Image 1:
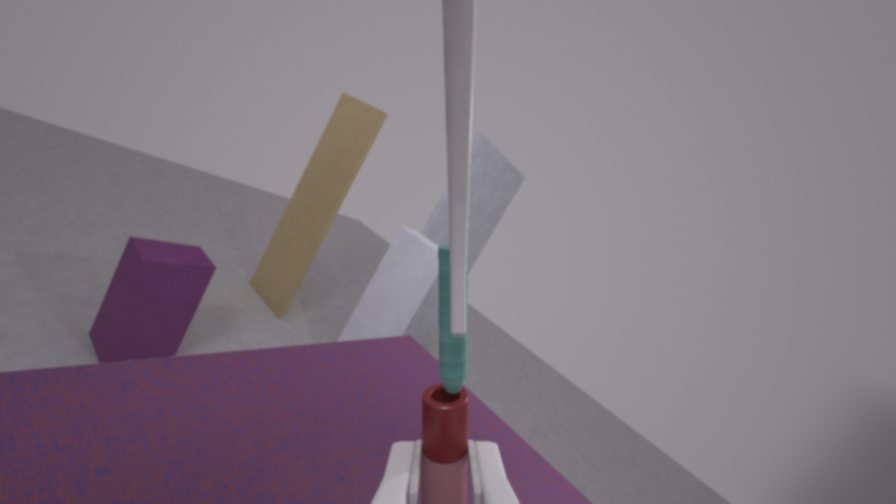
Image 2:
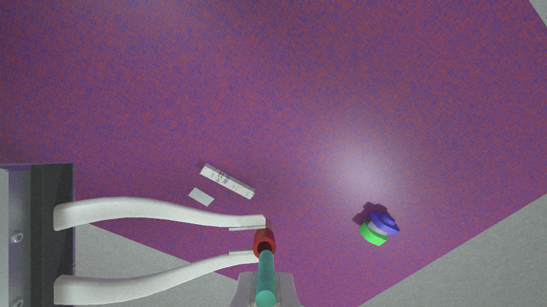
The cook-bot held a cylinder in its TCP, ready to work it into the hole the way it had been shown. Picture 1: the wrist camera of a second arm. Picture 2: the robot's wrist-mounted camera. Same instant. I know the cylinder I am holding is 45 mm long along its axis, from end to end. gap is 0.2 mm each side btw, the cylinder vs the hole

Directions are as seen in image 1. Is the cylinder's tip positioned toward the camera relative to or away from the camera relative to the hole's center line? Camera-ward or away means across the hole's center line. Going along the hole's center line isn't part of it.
away

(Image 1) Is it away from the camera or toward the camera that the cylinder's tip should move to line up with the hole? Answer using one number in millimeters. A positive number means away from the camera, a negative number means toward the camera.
-1
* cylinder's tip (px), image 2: (266, 253)

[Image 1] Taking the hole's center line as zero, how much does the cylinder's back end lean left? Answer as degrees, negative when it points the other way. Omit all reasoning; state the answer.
+1
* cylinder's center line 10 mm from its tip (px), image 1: (452, 358)

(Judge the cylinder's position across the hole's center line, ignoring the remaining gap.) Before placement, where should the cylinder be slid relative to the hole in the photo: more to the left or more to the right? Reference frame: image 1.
It should be slid more to the left.

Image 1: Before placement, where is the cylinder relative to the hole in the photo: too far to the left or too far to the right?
It's too far to the right.
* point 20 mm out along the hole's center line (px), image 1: (446, 332)
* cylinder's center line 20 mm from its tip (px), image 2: (266, 270)

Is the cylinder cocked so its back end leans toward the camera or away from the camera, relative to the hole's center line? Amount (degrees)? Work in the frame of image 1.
toward, 2 deg
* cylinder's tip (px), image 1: (453, 389)
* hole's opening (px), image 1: (445, 394)
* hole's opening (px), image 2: (264, 248)
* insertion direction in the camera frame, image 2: [-0.04, 0.00, 1.00]
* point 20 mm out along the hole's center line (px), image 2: (264, 265)
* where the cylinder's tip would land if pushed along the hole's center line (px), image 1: (452, 392)
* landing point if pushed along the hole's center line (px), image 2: (266, 252)
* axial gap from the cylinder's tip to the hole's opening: 1 mm
